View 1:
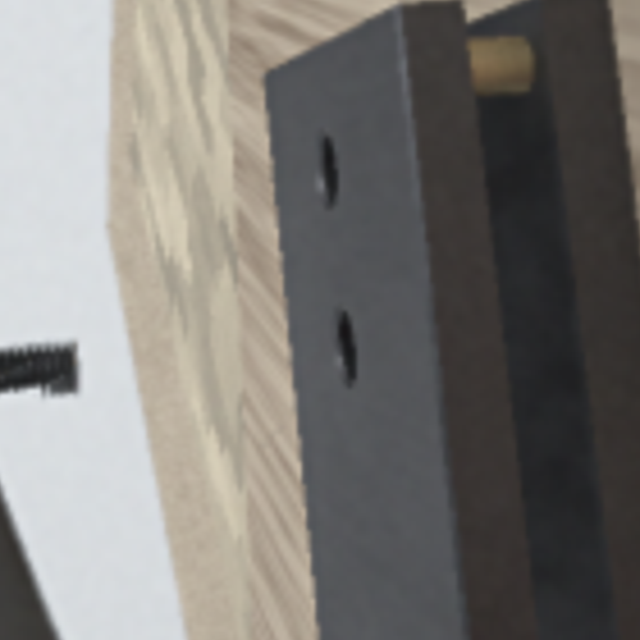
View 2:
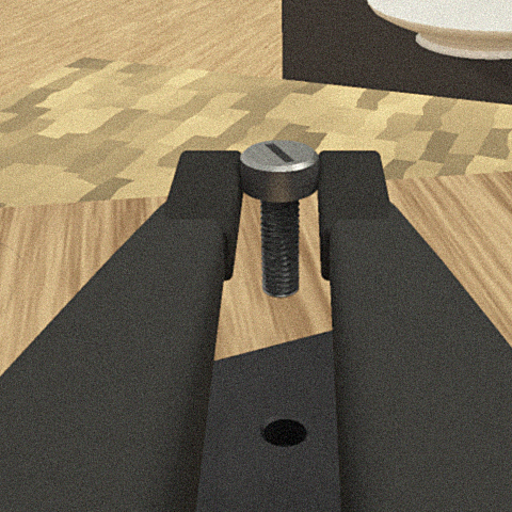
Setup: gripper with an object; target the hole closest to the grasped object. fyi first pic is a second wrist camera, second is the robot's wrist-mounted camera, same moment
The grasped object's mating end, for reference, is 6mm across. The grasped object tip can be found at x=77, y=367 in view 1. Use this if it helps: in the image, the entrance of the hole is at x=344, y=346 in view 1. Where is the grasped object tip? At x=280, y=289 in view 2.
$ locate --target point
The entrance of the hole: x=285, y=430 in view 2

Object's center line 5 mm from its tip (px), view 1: x=28, y=370
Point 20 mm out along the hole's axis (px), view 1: x=147, y=359
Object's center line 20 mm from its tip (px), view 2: x=279, y=170
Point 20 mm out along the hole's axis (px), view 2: x=284, y=328
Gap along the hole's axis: 27 mm
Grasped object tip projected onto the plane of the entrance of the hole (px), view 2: x=281, y=429
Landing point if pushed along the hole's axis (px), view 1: x=343, y=349
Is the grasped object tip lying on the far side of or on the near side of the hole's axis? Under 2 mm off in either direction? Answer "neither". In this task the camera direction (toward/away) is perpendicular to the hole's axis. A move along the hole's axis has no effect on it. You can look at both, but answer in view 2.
neither
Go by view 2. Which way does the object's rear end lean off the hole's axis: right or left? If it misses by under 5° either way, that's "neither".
neither
